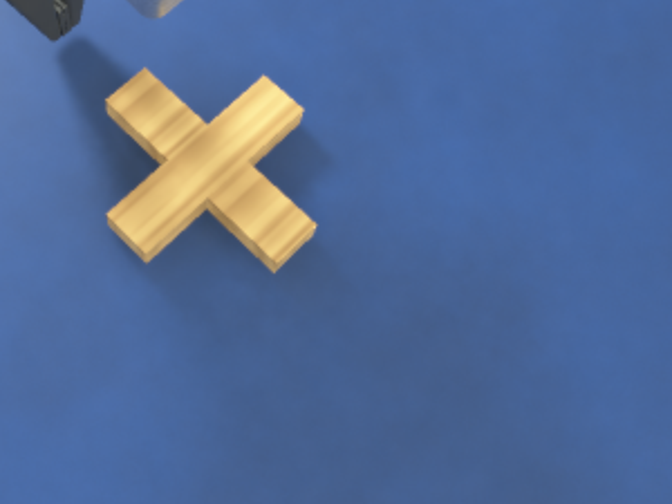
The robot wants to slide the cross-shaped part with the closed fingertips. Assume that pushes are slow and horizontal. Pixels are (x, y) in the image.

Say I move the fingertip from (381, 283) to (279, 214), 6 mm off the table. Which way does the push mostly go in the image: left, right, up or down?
left

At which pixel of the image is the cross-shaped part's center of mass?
(207, 166)

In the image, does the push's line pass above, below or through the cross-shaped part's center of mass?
Through it

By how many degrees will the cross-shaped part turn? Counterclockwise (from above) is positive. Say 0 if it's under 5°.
0
